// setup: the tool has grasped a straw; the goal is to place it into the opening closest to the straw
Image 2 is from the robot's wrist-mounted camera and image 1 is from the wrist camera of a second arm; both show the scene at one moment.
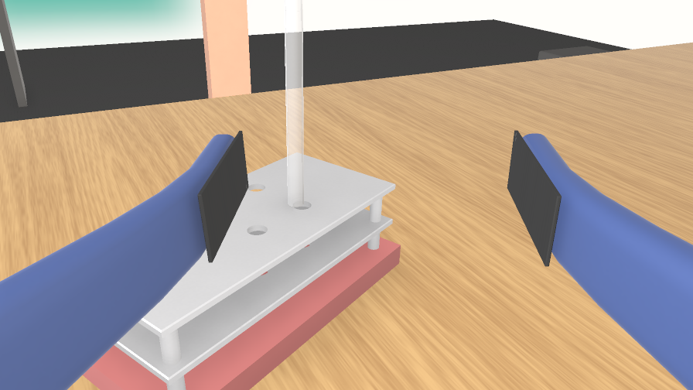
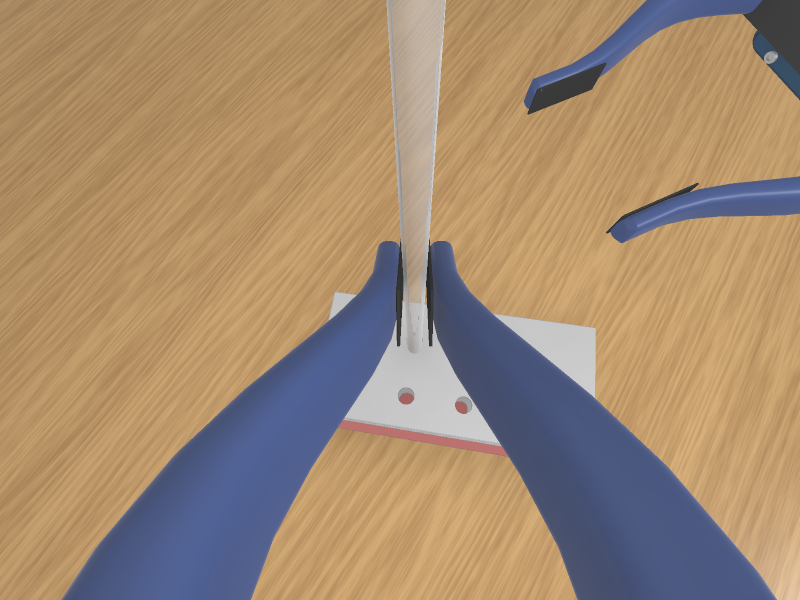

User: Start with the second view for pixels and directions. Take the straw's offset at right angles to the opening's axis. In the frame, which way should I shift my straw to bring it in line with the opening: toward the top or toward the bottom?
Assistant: top
